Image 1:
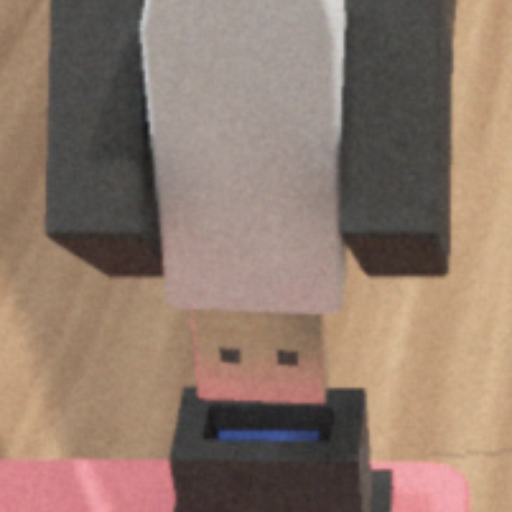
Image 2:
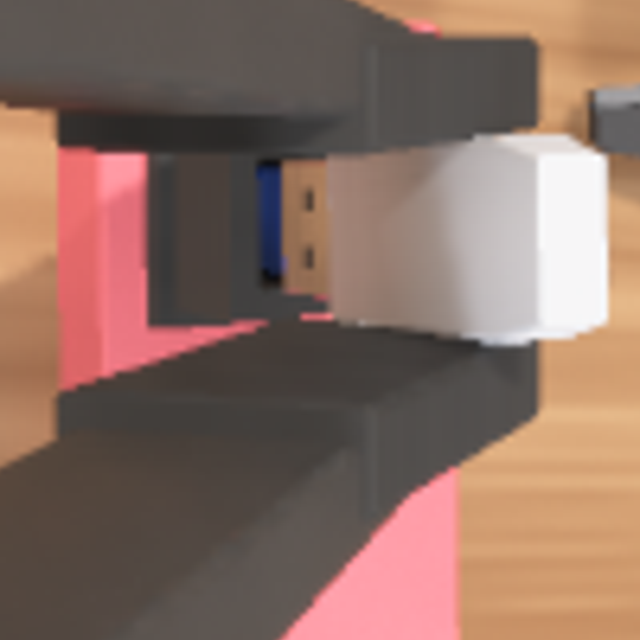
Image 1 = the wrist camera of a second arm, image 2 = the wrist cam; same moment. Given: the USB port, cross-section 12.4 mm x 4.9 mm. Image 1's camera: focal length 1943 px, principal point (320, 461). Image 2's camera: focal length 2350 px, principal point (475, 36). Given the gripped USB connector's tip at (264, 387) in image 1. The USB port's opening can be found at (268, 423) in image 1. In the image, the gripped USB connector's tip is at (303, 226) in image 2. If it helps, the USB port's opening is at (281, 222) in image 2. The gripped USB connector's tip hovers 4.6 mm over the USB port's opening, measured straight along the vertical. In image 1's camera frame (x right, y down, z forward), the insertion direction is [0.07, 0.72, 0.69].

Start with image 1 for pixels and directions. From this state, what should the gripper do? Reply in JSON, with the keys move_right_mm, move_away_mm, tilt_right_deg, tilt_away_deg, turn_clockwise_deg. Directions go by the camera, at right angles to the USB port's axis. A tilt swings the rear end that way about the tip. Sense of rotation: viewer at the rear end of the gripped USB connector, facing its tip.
{"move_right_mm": 0.0, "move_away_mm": 0.0, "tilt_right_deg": -3, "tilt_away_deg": 0, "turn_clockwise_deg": 0}
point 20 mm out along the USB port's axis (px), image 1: (249, 258)
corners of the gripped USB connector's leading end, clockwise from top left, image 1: (204, 369), (329, 374), (325, 405), (197, 400)
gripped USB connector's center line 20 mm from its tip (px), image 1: (254, 216)
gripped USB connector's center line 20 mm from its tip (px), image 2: (406, 231)
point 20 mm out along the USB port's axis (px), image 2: (381, 238)
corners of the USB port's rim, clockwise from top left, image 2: (257, 156), (305, 155), (306, 287), (258, 290)
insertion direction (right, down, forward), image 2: [-0.50, 0.00, 0.86]
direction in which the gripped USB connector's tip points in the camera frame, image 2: [-0.50, 0.05, 0.87]
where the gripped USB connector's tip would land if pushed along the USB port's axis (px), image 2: (282, 222)
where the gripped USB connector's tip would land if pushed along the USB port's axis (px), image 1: (268, 423)
